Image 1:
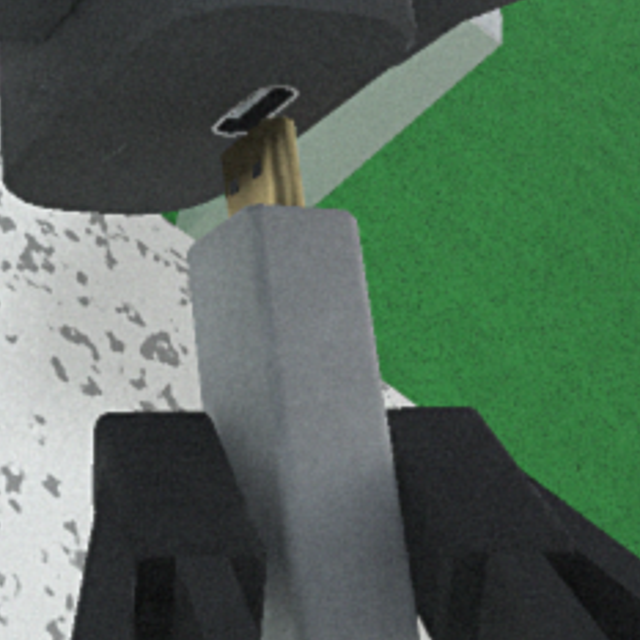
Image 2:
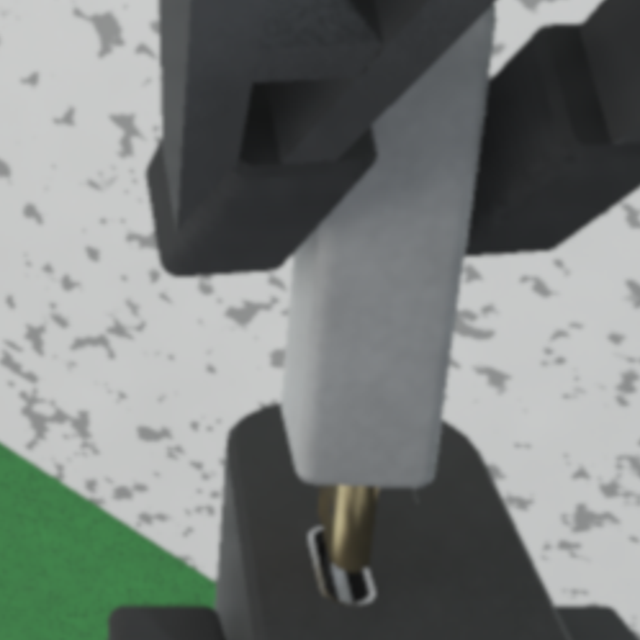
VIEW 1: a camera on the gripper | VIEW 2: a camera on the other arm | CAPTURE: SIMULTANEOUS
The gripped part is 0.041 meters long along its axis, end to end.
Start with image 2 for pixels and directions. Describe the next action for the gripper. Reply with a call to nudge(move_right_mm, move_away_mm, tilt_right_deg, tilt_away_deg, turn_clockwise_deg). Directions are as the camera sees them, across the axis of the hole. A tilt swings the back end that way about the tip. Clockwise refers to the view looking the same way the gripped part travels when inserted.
nudge(0.0, -0.2, 0, 0, 0)

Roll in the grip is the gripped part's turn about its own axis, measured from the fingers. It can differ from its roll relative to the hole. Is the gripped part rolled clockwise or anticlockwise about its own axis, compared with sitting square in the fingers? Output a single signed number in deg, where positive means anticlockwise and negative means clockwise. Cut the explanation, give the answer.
-14
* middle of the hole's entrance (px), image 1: (254, 111)
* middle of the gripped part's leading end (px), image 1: (256, 136)
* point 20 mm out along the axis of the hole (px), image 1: (288, 387)
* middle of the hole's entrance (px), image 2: (340, 564)
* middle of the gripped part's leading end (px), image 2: (342, 538)
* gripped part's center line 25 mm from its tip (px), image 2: (381, 178)
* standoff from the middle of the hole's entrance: 2 mm
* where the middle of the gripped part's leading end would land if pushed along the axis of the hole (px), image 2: (340, 563)
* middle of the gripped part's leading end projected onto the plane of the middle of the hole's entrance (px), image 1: (253, 111)
